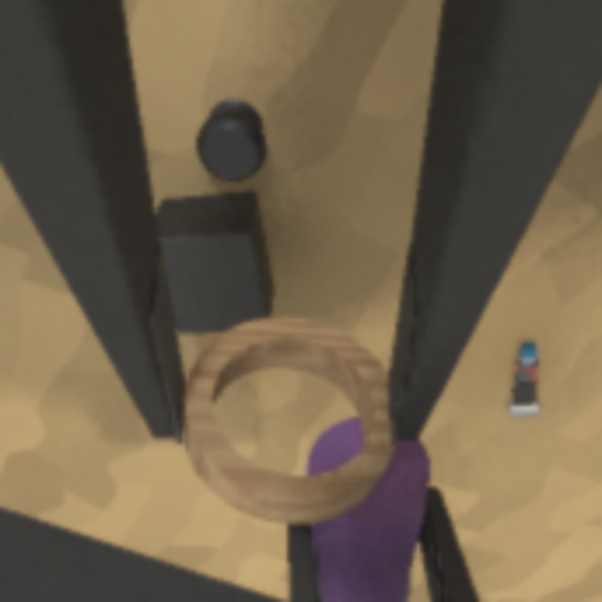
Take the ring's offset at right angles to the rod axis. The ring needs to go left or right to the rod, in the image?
Right

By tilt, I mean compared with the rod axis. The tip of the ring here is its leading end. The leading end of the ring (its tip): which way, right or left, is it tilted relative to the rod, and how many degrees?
Left, 11°

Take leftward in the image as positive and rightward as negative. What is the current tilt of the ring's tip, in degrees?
11°

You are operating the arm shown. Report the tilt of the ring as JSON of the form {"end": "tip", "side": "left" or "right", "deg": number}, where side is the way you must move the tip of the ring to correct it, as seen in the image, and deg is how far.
{"end": "tip", "side": "right", "deg": 11}
